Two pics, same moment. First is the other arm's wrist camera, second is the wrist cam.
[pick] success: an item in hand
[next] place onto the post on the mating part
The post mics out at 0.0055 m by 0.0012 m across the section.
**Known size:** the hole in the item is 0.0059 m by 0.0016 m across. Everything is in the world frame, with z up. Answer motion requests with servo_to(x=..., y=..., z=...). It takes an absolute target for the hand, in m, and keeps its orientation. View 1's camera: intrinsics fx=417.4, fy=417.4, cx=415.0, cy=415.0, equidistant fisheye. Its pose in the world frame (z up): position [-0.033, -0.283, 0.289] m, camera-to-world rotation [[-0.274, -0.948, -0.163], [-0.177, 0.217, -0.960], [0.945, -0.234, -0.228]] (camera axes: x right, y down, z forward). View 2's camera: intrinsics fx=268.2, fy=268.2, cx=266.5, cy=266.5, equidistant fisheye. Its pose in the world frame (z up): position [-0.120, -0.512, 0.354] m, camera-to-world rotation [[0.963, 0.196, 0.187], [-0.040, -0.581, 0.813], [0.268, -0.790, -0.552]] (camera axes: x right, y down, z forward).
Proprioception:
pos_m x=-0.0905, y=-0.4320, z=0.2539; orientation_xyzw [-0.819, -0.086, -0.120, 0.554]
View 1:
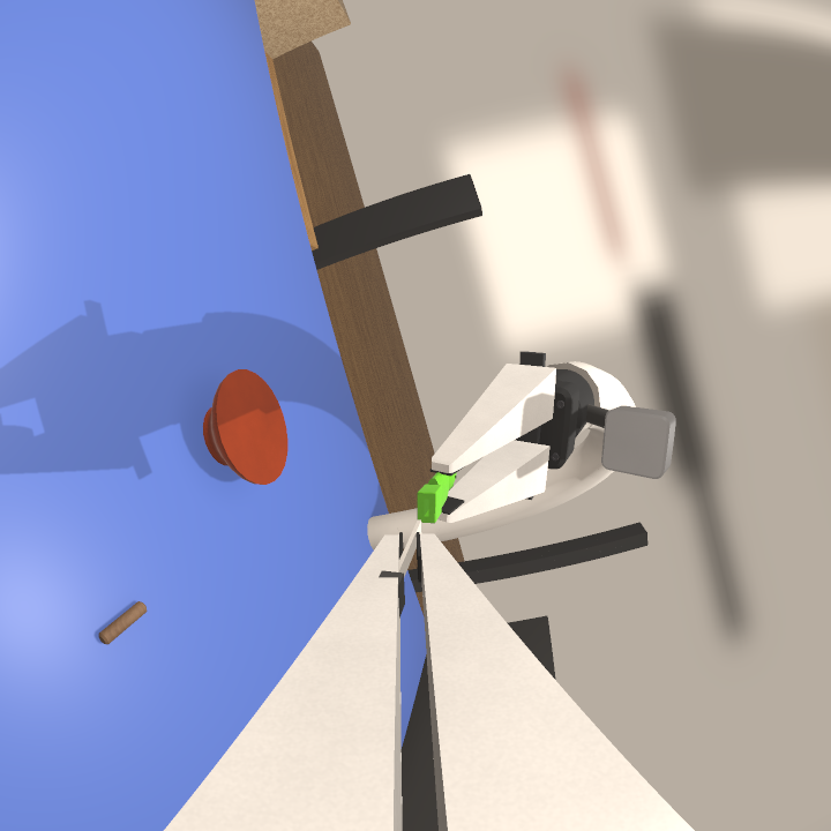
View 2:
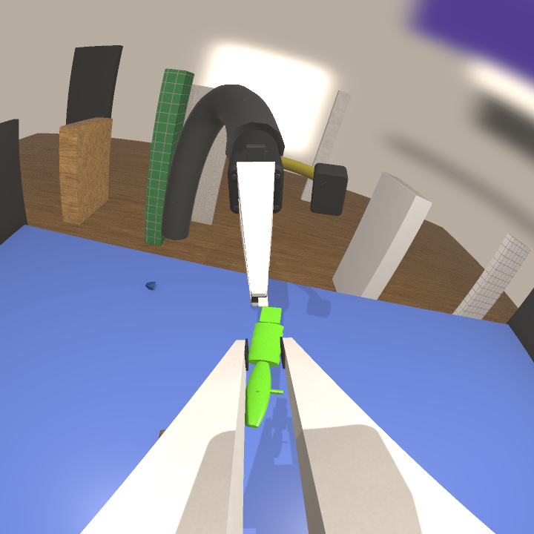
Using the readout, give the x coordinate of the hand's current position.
-0.0905

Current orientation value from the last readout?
[-0.819, -0.086, -0.120, 0.554]

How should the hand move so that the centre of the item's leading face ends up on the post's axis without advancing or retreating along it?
servo_to(x=-0.0945, y=-0.4321, z=0.2516)
